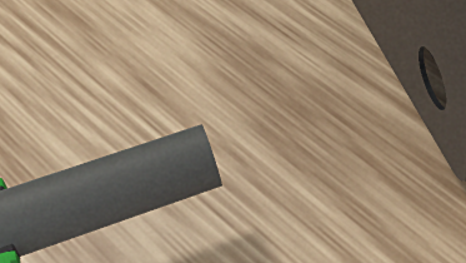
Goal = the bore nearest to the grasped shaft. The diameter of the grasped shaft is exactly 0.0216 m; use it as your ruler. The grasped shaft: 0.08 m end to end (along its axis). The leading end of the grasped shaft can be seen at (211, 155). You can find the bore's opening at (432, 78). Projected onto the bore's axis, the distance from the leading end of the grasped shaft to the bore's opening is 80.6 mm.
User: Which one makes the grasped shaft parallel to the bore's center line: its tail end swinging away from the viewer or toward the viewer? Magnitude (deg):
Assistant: 0.0°
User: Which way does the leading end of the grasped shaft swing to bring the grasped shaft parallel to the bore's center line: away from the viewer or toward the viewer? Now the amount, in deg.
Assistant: 0.0°
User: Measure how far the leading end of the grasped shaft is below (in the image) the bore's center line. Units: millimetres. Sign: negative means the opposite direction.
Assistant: 0.5
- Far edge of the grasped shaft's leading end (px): (210, 155)
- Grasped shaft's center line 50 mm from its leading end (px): (59, 207)
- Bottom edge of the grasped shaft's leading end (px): (222, 186)
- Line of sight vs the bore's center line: 73.8°
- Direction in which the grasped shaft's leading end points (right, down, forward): [0.92, -0.30, 0.26]
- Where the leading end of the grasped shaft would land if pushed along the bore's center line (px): (433, 79)
